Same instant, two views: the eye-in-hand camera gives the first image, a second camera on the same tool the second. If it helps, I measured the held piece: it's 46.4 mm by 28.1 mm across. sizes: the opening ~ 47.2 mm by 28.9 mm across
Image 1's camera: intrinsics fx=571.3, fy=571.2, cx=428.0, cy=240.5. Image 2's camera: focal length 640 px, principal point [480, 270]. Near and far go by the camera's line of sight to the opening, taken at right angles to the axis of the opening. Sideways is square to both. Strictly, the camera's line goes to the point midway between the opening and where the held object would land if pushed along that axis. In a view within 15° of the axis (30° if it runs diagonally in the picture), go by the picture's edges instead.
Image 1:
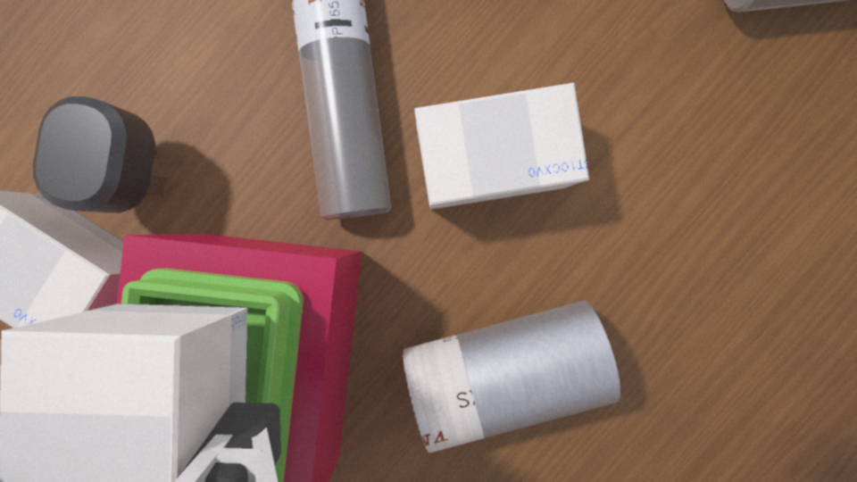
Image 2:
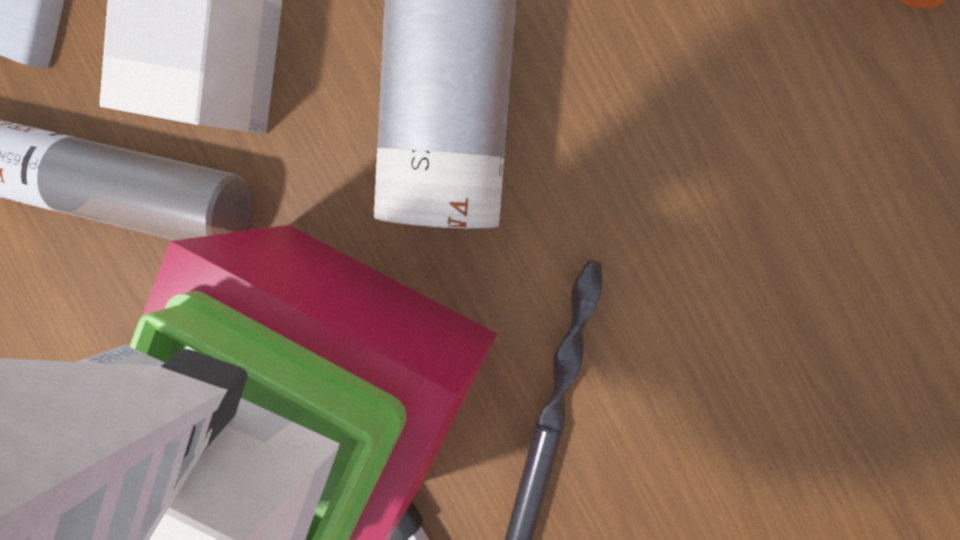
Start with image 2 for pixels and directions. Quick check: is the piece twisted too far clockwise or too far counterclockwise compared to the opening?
counterclockwise
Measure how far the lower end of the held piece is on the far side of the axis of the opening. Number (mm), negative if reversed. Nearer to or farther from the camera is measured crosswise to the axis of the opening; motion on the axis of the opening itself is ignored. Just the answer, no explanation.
0.2
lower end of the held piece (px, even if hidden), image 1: [181, 411]
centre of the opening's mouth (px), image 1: [189, 407]
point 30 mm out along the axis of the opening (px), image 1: [116, 461]
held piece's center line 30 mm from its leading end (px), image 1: [102, 469]
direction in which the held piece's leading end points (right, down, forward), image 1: [0.00, -0.02, 1.00]
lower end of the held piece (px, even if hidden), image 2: [211, 455]
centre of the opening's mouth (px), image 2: [225, 447]
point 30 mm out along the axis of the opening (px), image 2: [114, 526]
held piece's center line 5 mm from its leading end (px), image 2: [195, 466]
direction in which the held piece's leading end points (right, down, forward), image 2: [0.18, -0.13, 0.97]
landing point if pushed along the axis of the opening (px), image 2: [223, 447]
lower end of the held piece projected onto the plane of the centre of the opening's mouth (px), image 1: [188, 406]
